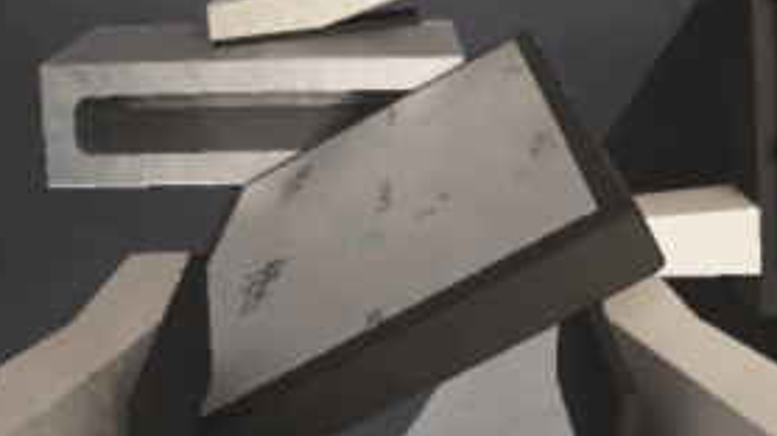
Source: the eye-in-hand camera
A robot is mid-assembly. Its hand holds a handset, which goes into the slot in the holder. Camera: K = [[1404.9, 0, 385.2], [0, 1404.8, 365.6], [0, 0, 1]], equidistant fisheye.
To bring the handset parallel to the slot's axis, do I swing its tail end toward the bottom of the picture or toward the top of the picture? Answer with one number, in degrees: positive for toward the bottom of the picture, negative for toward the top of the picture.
0.3
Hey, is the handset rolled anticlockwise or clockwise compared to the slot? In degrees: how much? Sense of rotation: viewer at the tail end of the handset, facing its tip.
Anticlockwise, 29.0 deg
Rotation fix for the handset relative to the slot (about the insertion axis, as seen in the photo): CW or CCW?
CW
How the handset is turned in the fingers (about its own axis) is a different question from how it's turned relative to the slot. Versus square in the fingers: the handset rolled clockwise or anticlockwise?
Anticlockwise
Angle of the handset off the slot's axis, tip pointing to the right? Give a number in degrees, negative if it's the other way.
1.4
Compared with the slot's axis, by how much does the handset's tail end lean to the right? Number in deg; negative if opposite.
-1.4
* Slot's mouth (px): (250, 122)
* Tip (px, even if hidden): (387, 124)
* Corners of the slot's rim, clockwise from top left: (72, 97), (431, 89), (431, 149), (76, 156)
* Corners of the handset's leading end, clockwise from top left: (236, 190), (528, 30), (543, 59), (252, 217)
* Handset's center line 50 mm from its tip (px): (381, 189)
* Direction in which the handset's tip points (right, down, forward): [0.02, -0.36, 0.93]
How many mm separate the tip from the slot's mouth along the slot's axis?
Hard to tell when looking along the axis: probably 0 to 21 mm. A side view would help.
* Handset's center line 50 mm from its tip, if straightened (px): (389, 191)
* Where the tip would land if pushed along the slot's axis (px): (387, 122)
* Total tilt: 1.4 deg
